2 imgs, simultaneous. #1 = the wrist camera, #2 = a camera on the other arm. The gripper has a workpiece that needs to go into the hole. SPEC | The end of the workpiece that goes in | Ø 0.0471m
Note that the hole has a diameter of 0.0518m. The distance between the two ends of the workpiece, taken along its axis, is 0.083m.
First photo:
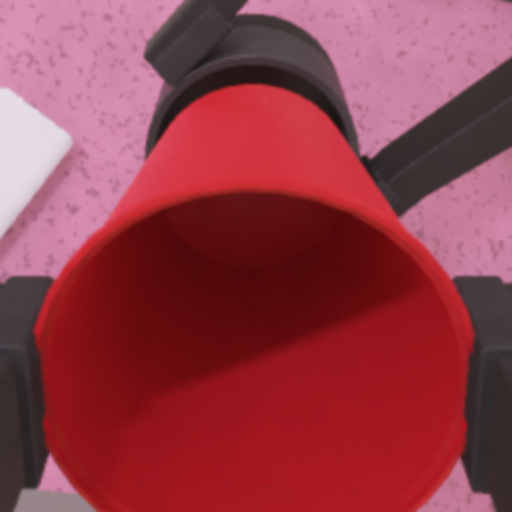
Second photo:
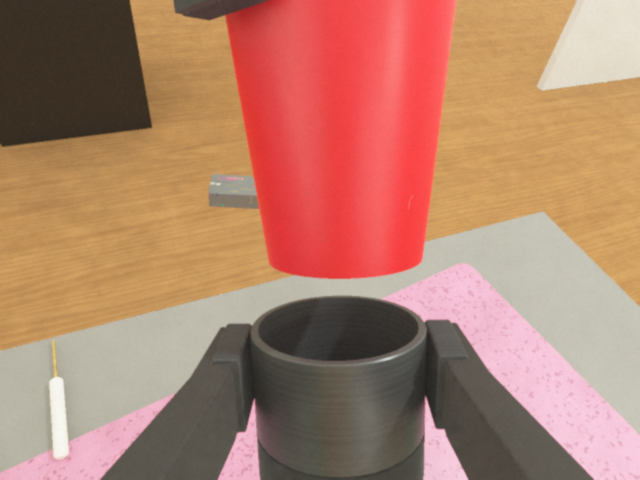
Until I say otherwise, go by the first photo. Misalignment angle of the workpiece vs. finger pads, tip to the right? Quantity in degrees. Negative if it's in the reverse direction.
0

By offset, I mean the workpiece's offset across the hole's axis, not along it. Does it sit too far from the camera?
No.

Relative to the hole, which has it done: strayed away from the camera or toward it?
toward

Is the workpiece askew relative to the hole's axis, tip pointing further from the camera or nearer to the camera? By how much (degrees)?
nearer, 1°
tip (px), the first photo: (252, 179)
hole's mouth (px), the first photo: (251, 159)
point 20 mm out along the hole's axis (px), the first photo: (252, 189)
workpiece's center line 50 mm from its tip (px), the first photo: (252, 282)
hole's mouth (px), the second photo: (337, 323)
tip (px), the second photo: (345, 257)
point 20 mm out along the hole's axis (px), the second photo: (336, 264)
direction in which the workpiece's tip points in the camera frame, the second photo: [0.03, 0.98, 0.20]
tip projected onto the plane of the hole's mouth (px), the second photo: (346, 326)
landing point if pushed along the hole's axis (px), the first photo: (251, 146)
